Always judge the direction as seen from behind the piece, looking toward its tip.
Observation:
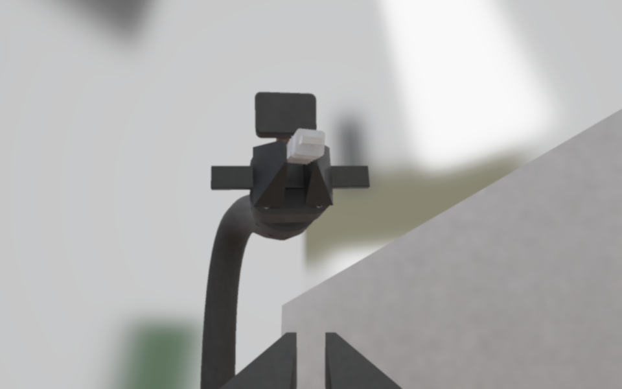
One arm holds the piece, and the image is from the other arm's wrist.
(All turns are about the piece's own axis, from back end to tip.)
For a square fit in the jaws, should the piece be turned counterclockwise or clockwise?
clockwise
